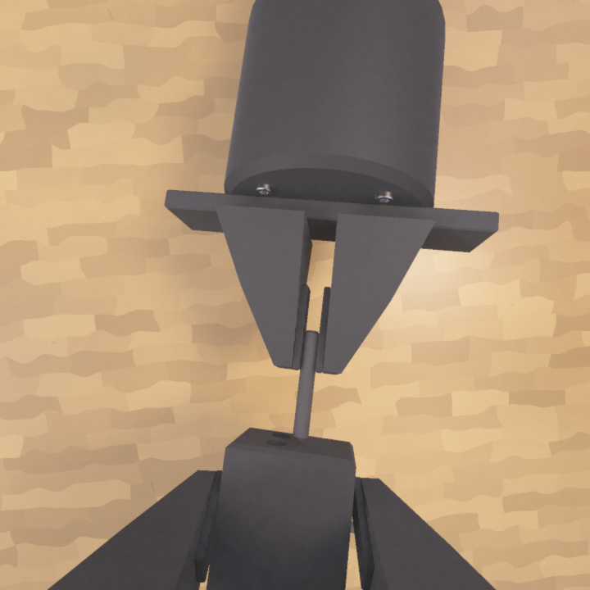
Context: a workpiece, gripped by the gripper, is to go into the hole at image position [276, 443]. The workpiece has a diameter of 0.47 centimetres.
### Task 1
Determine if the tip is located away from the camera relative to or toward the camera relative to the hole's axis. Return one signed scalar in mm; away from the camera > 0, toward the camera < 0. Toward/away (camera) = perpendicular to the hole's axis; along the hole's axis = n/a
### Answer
-0.2
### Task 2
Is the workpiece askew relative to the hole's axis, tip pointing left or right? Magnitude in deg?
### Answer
0°
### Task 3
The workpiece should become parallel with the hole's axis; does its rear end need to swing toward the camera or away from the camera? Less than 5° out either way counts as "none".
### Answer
none
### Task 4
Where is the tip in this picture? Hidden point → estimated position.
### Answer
(300, 439)
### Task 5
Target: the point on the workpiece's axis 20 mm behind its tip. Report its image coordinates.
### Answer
(307, 370)
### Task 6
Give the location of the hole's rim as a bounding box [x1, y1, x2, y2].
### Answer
[265, 440, 287, 445]
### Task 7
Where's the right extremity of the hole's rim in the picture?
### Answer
(287, 444)
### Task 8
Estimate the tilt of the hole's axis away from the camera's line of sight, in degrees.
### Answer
77°
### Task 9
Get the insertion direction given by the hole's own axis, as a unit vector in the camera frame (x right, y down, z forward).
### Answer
[-0.12, 0.98, -0.14]
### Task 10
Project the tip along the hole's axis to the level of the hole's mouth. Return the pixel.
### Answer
(299, 445)
